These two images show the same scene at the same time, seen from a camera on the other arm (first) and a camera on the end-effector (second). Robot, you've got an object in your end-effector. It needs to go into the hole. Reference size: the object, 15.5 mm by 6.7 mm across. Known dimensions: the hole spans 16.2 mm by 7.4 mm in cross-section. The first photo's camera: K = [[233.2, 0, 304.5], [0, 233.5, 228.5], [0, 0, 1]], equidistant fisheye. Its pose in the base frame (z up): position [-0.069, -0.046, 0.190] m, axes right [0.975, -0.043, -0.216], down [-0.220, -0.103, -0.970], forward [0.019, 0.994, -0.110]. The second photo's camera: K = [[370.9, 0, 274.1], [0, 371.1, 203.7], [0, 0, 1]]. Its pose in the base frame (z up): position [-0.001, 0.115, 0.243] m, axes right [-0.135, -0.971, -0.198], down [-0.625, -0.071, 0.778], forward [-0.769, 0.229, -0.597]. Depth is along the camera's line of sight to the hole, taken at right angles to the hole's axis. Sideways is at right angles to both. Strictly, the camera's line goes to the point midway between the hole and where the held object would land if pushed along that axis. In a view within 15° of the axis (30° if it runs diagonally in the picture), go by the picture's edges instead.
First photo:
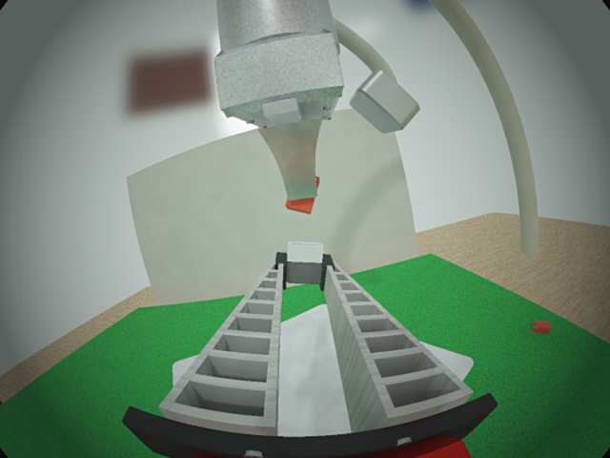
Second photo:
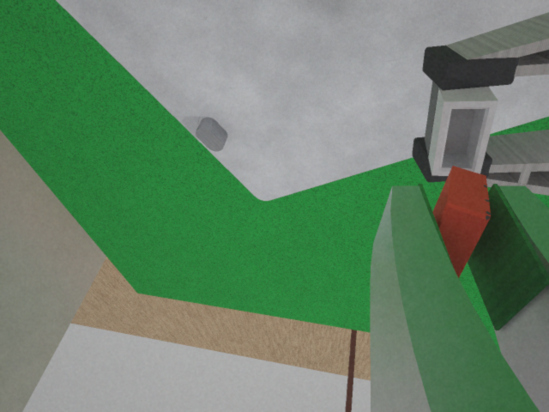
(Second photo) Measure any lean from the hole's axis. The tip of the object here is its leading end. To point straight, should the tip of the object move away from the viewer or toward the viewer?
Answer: toward
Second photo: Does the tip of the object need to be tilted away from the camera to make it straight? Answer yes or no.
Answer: no
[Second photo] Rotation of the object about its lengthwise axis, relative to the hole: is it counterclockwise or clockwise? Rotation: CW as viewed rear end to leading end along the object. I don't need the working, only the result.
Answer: clockwise
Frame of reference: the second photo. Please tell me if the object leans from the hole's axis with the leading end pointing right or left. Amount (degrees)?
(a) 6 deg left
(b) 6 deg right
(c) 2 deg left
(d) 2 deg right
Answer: b
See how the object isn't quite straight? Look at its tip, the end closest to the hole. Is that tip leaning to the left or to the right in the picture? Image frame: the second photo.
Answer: Right
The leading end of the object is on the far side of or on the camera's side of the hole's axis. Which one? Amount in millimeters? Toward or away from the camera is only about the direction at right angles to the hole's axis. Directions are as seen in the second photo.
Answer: 3 mm to the far side
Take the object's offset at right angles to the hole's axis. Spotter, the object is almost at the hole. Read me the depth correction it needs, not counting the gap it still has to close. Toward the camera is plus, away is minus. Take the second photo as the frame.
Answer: +3 mm
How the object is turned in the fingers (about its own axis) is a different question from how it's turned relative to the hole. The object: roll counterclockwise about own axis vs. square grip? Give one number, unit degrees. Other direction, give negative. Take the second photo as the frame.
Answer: -11
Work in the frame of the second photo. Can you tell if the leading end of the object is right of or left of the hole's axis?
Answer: left
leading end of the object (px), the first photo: x=297, y=210
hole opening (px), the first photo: x=305, y=243
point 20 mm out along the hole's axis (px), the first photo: x=306, y=210
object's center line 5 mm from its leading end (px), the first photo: x=300, y=202
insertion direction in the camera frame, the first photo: [-0.06, 0.99, 0.10]
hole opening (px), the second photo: x=462, y=141
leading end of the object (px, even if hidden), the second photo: x=454, y=202
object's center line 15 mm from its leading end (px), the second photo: x=451, y=230
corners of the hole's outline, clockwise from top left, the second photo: x=452, y=110, x=486, y=109, x=472, y=169, x=441, y=168
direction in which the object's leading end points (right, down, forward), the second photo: [0.44, -0.35, 0.83]
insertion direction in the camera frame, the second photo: [0.23, -0.58, 0.78]
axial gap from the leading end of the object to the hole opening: 19 mm
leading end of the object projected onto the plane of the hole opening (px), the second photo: x=443, y=159
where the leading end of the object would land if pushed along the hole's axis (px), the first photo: x=296, y=242
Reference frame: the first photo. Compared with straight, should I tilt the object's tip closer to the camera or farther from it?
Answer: Farther from the camera.
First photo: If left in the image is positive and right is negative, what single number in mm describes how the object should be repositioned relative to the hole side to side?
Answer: -5 mm
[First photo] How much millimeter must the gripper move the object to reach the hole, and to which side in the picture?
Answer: 5 mm to the right
